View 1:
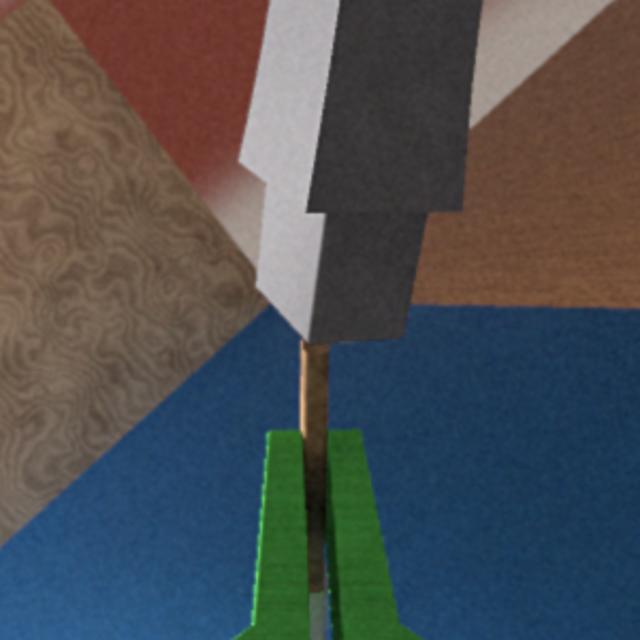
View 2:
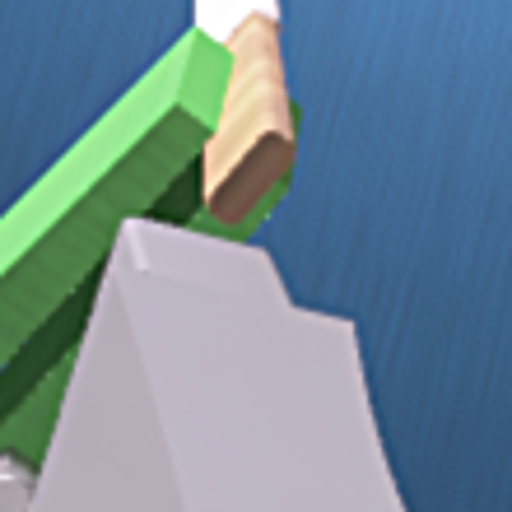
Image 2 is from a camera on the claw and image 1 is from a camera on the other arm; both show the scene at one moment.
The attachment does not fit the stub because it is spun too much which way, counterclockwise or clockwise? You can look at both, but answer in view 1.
counterclockwise

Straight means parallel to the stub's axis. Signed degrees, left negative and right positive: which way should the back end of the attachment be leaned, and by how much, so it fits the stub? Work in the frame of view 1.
-7°

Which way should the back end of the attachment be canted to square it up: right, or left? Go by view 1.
It should be canted left.

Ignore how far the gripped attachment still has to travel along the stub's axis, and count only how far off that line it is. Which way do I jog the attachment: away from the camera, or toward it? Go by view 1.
away

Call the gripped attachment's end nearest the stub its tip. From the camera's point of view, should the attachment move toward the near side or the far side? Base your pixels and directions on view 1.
Toward the far side.

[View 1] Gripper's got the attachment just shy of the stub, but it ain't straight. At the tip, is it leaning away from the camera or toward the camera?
Toward

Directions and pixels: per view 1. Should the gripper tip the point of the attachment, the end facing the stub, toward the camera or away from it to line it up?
Away from it

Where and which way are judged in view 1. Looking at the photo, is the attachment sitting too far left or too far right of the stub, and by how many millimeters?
Too far right, 1.5 mm
